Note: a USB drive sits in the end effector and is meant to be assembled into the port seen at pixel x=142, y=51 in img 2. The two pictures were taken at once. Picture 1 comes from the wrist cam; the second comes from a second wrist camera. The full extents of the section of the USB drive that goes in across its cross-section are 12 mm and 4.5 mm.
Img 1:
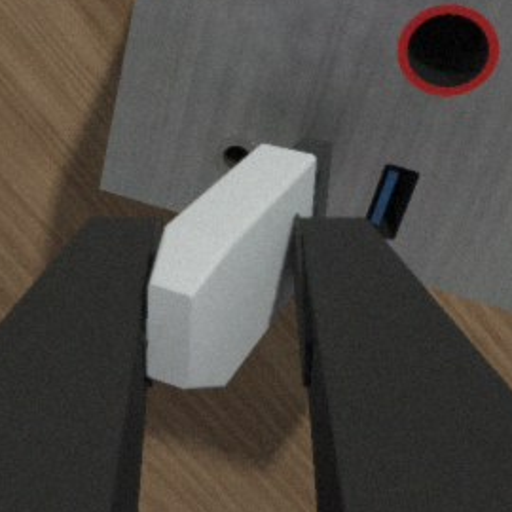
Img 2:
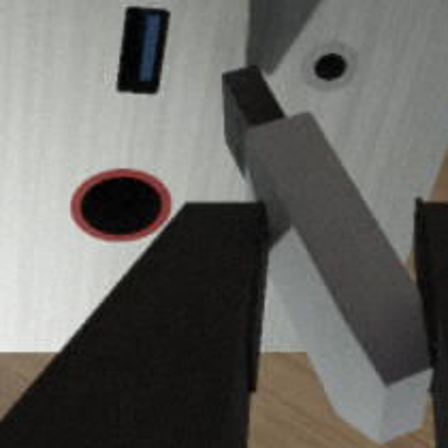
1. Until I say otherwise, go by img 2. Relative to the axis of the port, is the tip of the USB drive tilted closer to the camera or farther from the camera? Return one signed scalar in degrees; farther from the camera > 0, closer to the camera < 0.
-7

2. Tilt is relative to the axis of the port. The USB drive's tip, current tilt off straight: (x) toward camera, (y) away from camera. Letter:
x

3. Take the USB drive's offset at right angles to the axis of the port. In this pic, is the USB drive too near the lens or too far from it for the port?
Too far

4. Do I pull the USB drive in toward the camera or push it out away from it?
Pull it in toward the camera, 5.9 mm.

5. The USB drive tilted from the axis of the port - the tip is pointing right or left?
left

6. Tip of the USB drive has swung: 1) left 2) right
1

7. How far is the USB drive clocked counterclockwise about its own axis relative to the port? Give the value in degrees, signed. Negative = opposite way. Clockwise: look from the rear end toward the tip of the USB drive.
12

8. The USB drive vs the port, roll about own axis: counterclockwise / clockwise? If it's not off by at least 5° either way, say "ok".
counterclockwise
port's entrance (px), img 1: (389, 202)
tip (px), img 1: (314, 177)
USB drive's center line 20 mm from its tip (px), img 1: (260, 236)
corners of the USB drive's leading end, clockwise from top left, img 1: (303, 135), (333, 142), (326, 218), (297, 211)
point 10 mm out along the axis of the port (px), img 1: (388, 241)
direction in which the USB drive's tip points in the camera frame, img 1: [0.42, -0.29, 0.86]
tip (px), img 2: (239, 103)
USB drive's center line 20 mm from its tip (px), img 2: (304, 221)
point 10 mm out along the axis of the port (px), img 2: (144, 101)
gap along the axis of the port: 4.6 mm
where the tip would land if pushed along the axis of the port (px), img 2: (236, 81)
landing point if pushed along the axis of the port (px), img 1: (317, 161)
